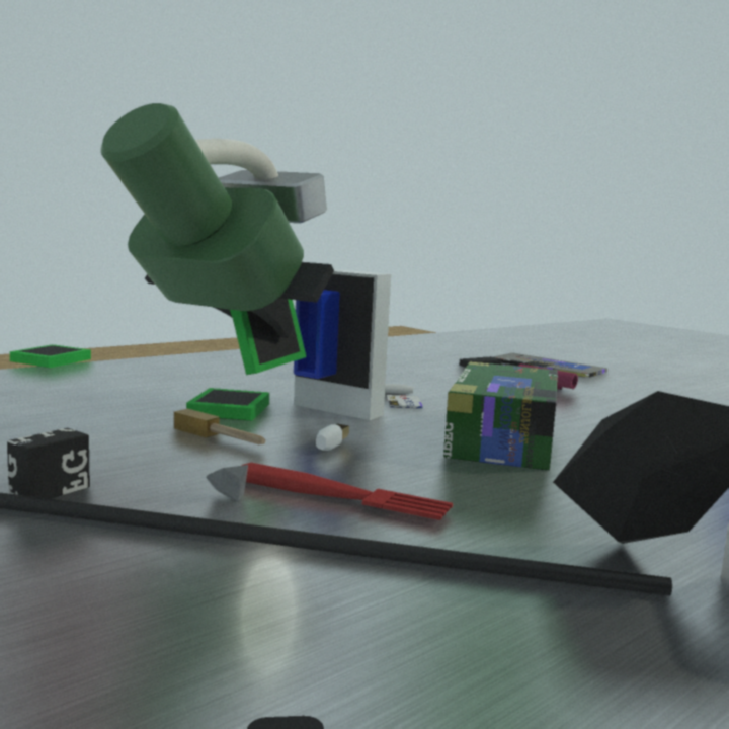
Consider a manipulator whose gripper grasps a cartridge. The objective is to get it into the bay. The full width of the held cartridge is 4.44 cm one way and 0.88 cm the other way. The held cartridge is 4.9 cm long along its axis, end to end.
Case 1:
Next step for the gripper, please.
Tilt the cartridge's tail end 4.7 degrees up in the image and 3.4 degrees towards the camera, pivoting on its leading end. Turn it 15.2 degrees clockwise, as seen from its tail end. Move the cartridge 7.9 mm down in the image and 2.9 mm towards the camera. Then push it straight in.
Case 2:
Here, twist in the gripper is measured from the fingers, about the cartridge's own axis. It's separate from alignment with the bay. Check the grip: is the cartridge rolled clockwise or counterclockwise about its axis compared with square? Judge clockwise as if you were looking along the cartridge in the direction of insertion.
counterclockwise
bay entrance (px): (306, 334)
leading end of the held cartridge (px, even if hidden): (293, 324)
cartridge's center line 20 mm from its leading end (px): (273, 330)
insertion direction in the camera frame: [0.53, -0.13, 0.84]
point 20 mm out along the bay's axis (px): (288, 337)
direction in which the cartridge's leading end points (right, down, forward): [0.56, -0.22, 0.80]
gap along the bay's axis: 8.4 mm
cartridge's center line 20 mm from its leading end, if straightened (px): (274, 327)
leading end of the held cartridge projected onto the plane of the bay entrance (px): (301, 323)
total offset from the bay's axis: 8.5 mm
